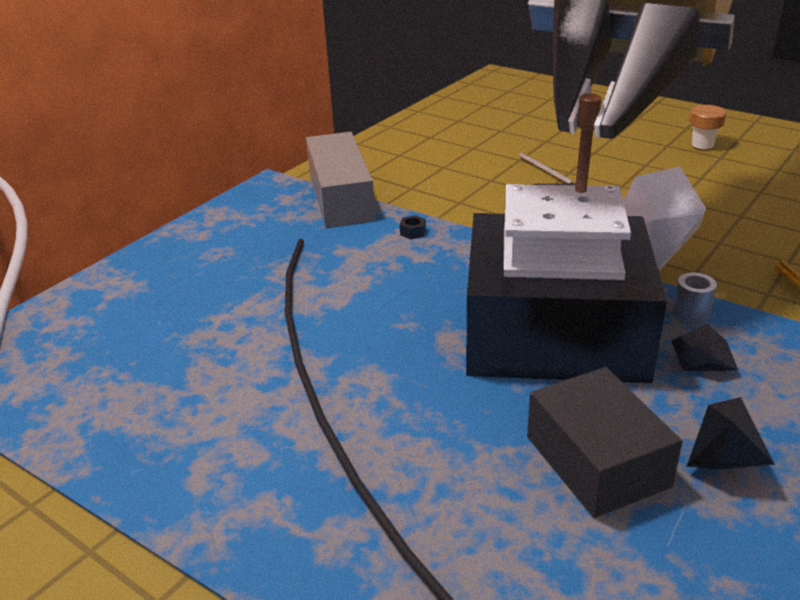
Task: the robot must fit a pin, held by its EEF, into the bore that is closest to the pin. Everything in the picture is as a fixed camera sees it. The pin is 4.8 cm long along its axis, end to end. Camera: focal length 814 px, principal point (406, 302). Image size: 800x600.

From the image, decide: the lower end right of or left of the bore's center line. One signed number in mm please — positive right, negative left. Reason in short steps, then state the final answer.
Lower end at (580, 190), bore at (584, 199)
Gap along the axis ≈ 5.2 mm
Pushed straight in, it lands at (579, 199)
Its miss has a component of 4.3 px left
Scale that way ≈ 2.03 px/mm
Offset = 4.3 / 2.03 = 2.1 mm
Final answer: -2.1
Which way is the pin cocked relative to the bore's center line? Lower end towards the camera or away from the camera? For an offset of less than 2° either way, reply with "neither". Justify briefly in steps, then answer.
If it were straight, the pin would be seen about 64° from end-on
It's seen about 64° from end-on
Its top leans 64 - 64 = 0°
Final answer: neither
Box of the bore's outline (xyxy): [577, 196, 591, 202]
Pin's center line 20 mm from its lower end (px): (584, 153)
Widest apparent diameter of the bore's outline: 14 px
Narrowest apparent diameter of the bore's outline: 6 px
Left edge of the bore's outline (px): (577, 198)
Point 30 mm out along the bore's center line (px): (589, 143)
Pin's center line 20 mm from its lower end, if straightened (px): (584, 153)
